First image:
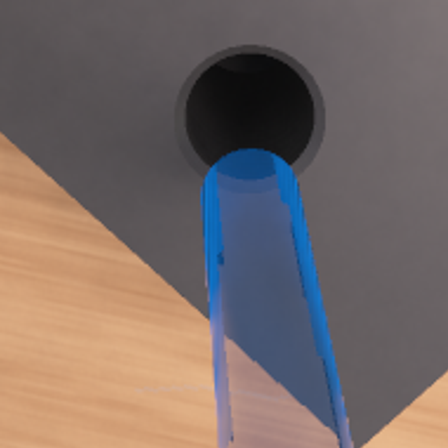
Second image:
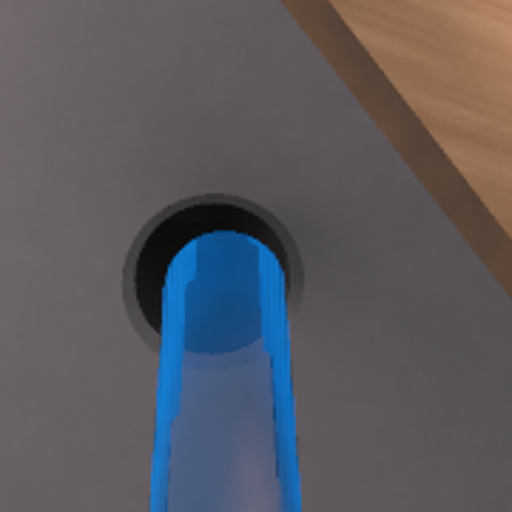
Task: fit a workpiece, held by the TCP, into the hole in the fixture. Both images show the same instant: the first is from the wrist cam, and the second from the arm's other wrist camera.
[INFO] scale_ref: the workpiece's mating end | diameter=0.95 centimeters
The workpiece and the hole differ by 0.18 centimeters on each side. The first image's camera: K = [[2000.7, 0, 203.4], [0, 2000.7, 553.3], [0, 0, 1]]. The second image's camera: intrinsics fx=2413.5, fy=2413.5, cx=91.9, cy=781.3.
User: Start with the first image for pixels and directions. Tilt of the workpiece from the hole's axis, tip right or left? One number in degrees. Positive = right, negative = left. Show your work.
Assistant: Tip at (249, 193)
50 mm back along its center line: (280, 415)
If it were straight, that would be at (256, 419)
The difference has a component of 24.4 px right
At about 13.57 px/mm, that's 24.4 / 13.57 = 1.8 mm
Its back end leans asin(1.8 / 50) = 2° that way, so its tip points left
=> -2
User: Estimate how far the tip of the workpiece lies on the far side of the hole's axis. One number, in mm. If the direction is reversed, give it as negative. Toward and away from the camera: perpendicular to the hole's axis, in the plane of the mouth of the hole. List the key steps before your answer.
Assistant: The first image: tip at (249, 193), hole at (249, 120)
The second image: tip at (224, 287), hole at (212, 283)
Let g be the gap along the axis, d the offset away from the first image's camera, and s the offset to the right in the first image
s ≈ -0.2 mm
In the first image it looks 6.8 mm out along the axis: 0.29 g + 0.96 d = 6.8
In the second image it looks 0.4 mm out along the axis: 0.31 g - 0.93 d - 0.18 s = 0.4
Solving: g = 11.8 mm, d = 3.5 mm
=> 3.5
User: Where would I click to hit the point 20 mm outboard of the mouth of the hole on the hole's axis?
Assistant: (251, 186)
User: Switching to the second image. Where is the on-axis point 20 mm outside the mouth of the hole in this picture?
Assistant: (221, 365)
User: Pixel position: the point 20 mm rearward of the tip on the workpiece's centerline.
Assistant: (224, 375)
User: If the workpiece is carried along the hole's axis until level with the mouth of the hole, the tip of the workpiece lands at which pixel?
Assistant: (219, 242)
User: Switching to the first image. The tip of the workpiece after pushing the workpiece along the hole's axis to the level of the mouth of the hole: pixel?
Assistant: (248, 154)
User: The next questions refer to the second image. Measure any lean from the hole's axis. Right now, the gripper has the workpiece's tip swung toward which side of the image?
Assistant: Right
